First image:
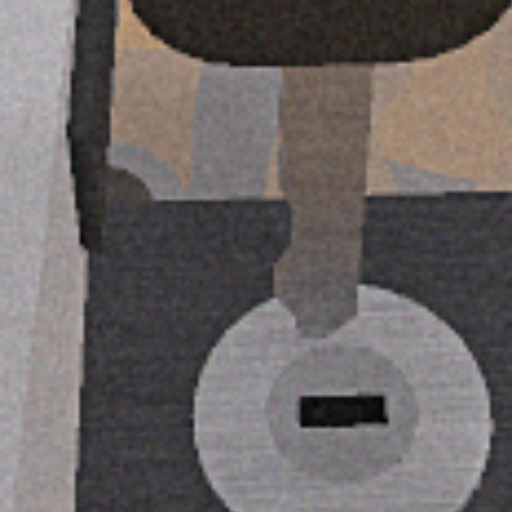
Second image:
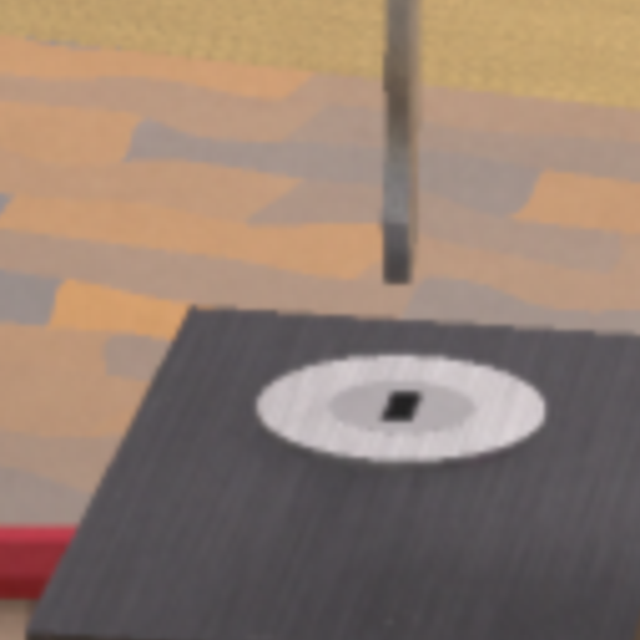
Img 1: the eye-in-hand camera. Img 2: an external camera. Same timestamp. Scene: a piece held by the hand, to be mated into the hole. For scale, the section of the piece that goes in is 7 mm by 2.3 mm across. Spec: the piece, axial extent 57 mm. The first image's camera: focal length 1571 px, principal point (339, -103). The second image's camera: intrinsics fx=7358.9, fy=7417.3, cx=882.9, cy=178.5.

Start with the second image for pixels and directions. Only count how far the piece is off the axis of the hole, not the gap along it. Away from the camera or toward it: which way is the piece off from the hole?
toward
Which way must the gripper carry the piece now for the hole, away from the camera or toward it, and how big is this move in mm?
Away from the camera, 3 mm.
